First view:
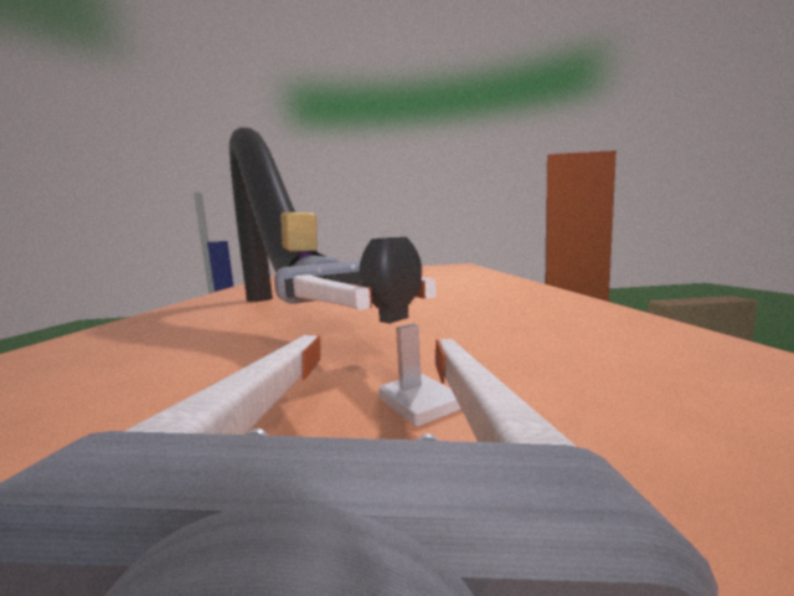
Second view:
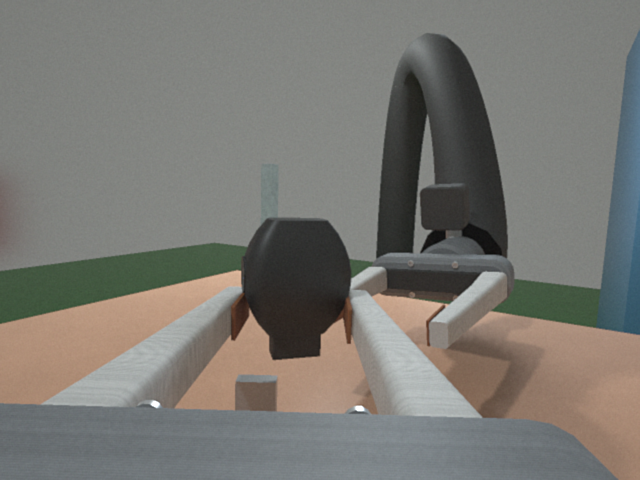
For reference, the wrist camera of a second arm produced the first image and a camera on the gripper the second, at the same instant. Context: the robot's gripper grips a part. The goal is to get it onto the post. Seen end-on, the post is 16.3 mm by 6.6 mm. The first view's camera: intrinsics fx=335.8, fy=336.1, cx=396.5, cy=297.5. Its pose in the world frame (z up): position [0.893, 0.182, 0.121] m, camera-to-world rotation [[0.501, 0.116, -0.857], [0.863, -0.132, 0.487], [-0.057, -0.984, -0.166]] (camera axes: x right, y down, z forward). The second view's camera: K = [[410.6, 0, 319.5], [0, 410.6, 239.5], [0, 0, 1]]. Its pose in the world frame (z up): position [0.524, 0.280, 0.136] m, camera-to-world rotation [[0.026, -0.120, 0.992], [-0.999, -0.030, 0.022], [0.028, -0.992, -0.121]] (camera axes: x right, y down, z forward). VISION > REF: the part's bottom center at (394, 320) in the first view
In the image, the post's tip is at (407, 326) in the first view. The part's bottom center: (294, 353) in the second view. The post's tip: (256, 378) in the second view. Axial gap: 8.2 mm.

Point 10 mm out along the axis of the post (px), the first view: (406, 312)
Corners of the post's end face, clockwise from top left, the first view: (395, 327), (413, 323), (418, 324), (400, 328)
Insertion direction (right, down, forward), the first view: [0.06, 0.98, 0.17]
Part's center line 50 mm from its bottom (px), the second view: (296, 236)
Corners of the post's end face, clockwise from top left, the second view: (238, 374), (277, 375), (275, 382), (235, 381)
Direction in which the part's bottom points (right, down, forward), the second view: [-0.03, 0.99, 0.12]
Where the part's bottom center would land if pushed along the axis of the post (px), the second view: (294, 372)
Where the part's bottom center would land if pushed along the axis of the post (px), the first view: (395, 331)
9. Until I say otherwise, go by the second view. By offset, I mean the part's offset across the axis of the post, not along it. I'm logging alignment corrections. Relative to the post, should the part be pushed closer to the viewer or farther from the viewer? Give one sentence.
It should be pushed closer to the viewer.
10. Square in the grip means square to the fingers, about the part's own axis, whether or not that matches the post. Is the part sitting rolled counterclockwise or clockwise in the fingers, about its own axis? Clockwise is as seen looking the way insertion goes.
Counterclockwise
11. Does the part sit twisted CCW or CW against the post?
It sits twisted 16° CCW.
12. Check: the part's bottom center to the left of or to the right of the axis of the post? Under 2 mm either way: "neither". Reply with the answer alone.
Right
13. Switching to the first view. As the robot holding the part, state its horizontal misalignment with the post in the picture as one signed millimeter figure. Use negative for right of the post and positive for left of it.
+9 mm
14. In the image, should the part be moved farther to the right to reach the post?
Yes
